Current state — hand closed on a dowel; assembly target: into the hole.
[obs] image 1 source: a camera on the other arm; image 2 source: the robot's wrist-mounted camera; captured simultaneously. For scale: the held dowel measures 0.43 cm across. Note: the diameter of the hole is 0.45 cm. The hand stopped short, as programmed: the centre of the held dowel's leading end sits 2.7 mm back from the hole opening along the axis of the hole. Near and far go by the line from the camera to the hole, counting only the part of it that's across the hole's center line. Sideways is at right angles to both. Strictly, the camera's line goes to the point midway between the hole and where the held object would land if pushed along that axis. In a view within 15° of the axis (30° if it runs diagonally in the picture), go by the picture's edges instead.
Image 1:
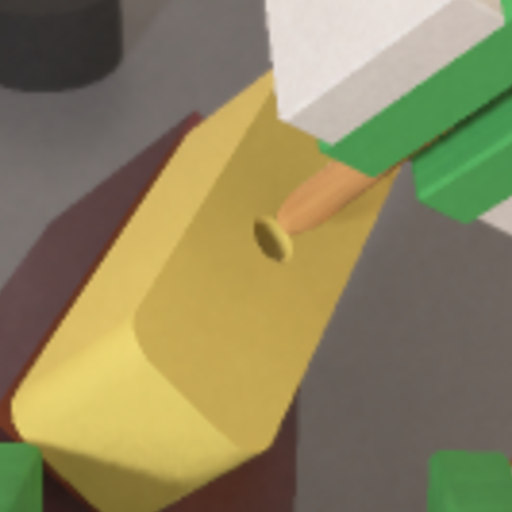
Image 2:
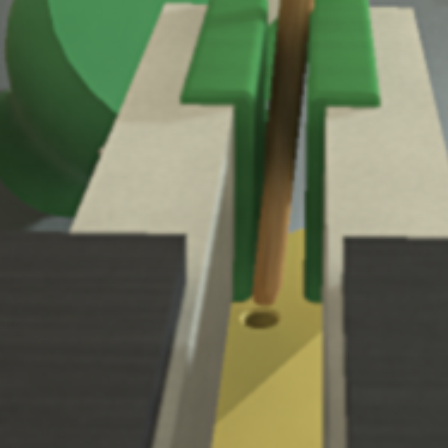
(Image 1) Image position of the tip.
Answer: (287, 222)
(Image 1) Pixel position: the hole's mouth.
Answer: (273, 239)
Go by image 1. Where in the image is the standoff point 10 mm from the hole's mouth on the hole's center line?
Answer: (342, 192)
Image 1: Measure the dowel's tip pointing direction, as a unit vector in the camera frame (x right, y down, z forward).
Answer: [-0.63, 0.41, 0.66]
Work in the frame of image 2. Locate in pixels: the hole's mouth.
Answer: (260, 317)
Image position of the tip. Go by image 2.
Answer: (264, 300)
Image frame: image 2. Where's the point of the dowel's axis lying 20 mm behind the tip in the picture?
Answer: (279, 156)
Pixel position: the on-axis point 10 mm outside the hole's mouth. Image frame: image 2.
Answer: (261, 248)
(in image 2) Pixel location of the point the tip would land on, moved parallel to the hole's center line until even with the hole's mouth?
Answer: (263, 319)
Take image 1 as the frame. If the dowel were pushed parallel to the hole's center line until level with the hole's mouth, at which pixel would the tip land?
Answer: (269, 234)
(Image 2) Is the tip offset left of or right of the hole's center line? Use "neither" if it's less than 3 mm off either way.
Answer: neither
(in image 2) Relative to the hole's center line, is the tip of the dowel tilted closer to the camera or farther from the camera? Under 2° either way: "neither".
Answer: neither
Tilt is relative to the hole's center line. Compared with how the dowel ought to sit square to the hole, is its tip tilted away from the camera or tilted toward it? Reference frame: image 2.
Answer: Toward it
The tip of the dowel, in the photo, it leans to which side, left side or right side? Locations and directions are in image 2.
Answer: left
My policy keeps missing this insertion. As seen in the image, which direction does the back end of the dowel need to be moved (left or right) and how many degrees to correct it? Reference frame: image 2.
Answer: Left, 5 degrees
